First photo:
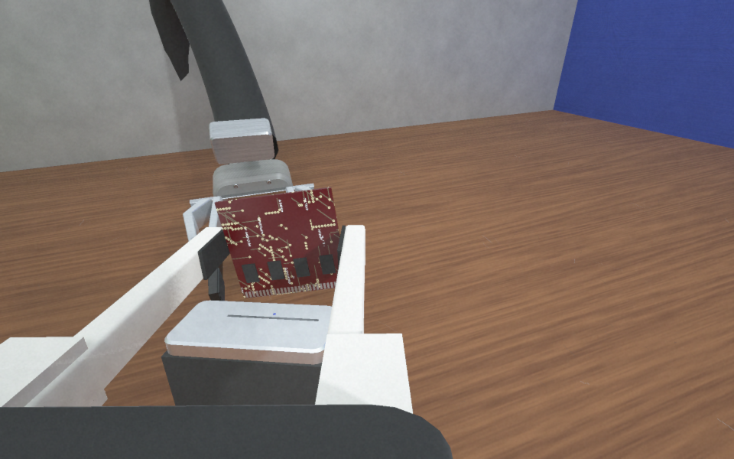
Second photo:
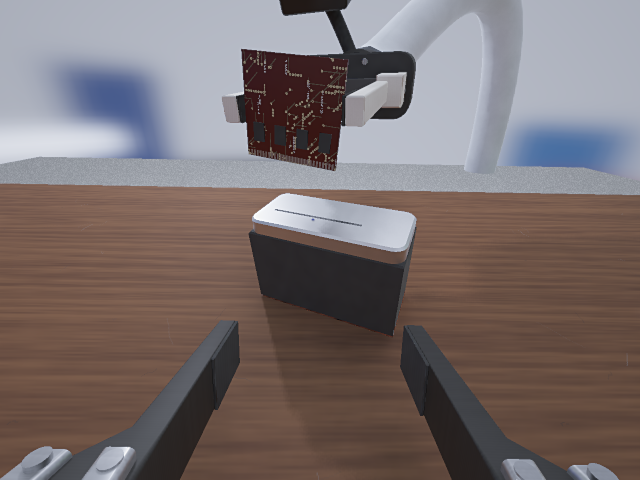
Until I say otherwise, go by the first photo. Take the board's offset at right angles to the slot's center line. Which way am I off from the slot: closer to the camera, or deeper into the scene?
Closer to the camera.

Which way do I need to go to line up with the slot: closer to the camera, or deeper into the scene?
Deeper into the scene.

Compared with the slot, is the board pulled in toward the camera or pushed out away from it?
Pulled in

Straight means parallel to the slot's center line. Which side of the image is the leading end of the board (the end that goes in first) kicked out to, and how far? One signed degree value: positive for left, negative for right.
-7°

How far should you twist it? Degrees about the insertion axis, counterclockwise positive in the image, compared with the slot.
-6

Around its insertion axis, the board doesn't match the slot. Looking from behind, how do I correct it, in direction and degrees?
Clockwise by 6°

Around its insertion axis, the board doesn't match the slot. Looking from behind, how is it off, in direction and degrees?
Counter-clockwise by 6°

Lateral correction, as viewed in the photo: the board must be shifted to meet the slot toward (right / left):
Left
